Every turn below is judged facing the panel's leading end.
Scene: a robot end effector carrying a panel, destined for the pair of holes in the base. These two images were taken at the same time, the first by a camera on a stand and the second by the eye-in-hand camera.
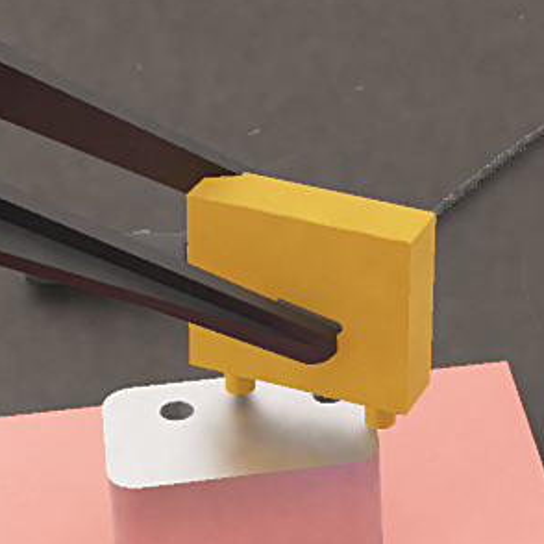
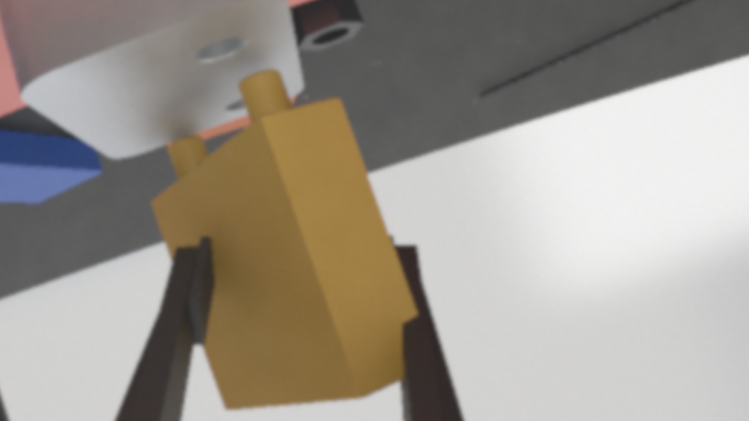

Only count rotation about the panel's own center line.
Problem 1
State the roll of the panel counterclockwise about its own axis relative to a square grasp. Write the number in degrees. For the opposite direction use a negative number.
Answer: 32
